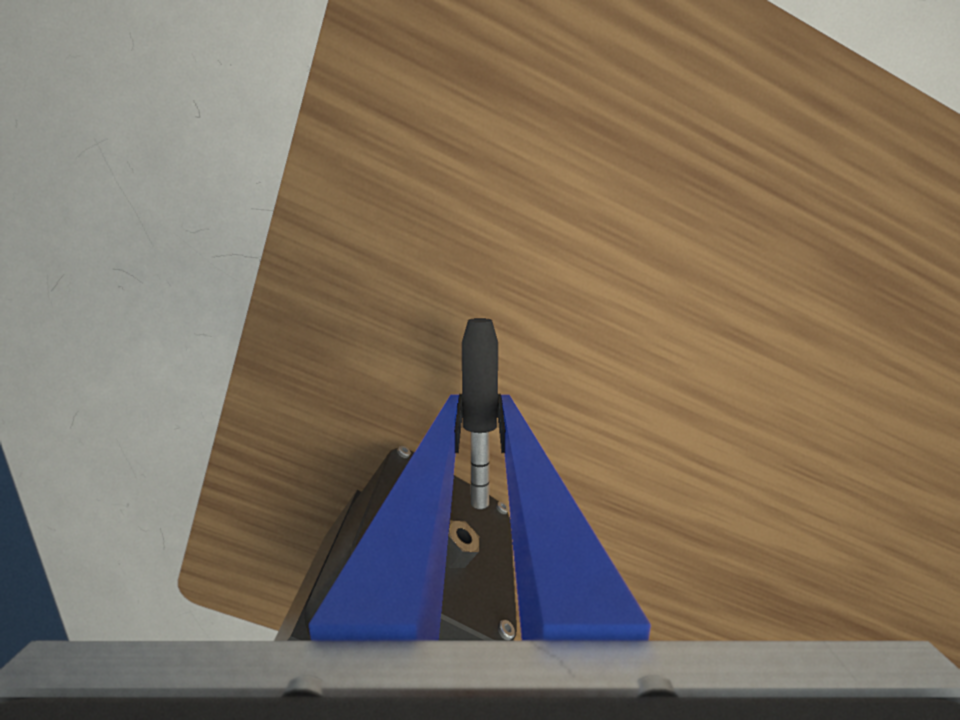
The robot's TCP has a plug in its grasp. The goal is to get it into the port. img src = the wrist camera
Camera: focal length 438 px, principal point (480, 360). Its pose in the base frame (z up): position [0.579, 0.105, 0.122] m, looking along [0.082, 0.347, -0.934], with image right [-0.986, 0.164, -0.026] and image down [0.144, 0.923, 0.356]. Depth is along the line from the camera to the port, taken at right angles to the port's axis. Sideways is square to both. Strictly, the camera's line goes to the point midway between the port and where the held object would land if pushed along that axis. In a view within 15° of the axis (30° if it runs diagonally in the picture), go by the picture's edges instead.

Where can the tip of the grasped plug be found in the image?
(479, 505)
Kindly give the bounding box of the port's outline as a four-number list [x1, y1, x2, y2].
[456, 527, 472, 544]
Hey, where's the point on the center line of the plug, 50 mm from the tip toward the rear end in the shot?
(479, 367)
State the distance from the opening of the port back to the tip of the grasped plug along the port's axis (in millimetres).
9 mm
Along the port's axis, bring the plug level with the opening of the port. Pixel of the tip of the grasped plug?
(465, 522)
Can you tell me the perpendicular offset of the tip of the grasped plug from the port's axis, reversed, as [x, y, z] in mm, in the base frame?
[0.2, -0.2, 6.8]
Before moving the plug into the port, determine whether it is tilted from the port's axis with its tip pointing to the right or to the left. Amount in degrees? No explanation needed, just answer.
right, 33°
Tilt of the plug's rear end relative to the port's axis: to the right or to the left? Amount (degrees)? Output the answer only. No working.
left, 33°
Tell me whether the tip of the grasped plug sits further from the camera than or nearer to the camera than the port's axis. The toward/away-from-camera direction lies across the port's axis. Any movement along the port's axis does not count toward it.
further
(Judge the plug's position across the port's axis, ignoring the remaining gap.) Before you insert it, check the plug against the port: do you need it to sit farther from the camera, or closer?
Closer
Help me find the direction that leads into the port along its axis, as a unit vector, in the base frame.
[0.68, 0.73, 0.00]
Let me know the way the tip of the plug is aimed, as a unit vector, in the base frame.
[0.16, 0.98, 0.08]
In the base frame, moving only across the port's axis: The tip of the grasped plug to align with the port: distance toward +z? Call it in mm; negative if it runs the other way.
7
